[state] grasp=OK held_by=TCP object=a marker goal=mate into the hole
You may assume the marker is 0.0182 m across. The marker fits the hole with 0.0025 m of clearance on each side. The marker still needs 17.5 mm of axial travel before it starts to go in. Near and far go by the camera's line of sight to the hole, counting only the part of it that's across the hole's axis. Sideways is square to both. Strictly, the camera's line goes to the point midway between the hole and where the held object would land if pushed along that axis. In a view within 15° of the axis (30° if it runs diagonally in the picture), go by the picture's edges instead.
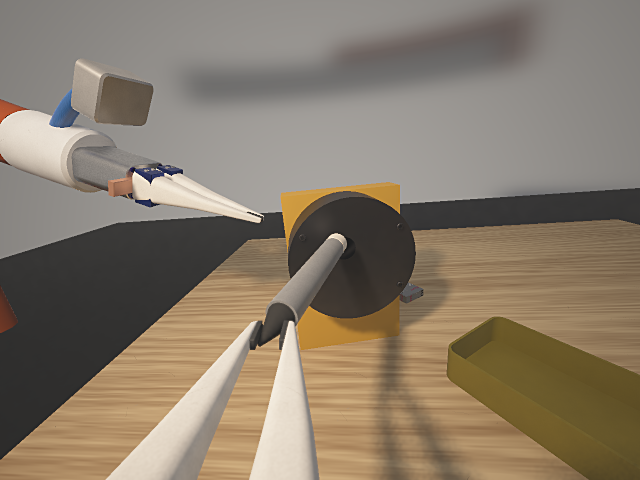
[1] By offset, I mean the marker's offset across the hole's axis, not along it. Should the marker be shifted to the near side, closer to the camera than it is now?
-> No
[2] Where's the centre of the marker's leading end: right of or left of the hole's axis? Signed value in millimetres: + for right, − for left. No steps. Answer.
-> -3
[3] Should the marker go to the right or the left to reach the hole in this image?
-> The right
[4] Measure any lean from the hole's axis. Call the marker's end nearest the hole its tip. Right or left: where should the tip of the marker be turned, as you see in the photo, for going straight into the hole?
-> left
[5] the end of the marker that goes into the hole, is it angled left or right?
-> right
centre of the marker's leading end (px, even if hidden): (337, 242)
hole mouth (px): (344, 248)
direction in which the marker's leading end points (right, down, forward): [0.29, -0.32, 0.90]
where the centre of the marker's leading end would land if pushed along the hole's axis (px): (334, 237)
